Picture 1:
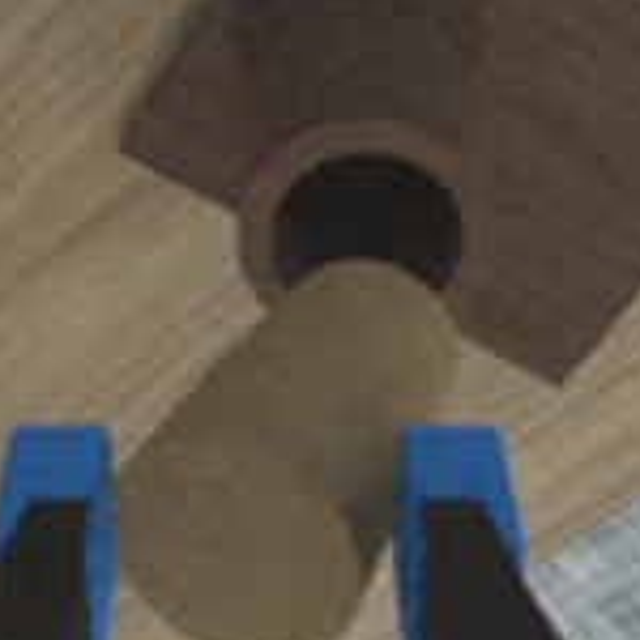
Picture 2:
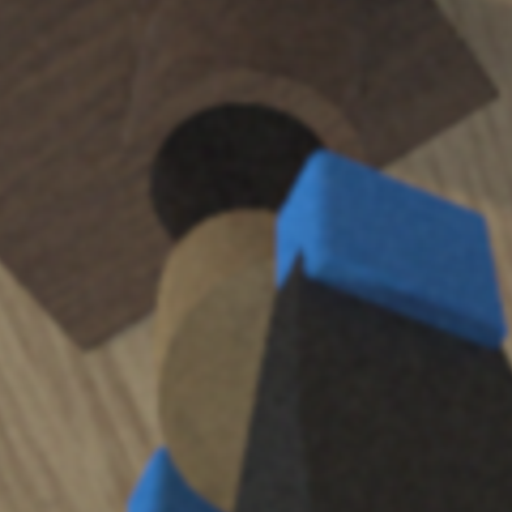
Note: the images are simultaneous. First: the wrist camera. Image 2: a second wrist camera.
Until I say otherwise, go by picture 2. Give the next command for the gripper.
Tilt the held stopper's tail end 7° left and 18° away from the camera, pivoting on its tip. Shift the held stopper 0.11 cm left and 0.07 cm toward the camera. Then push it straight in.
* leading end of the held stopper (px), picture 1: (371, 341)
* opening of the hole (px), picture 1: (366, 241)
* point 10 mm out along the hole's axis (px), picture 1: (366, 281)
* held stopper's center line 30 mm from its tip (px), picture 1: (268, 495)
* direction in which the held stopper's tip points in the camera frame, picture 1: [0.38, -0.51, 0.77]
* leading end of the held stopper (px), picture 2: (247, 297)
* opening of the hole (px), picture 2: (243, 188)
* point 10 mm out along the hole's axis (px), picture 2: (241, 225)
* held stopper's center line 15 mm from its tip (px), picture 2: (264, 329)
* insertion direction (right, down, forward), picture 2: [-0.01, -0.49, 0.87]
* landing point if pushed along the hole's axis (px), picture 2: (252, 193)
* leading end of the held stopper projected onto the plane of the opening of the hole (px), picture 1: (368, 231)
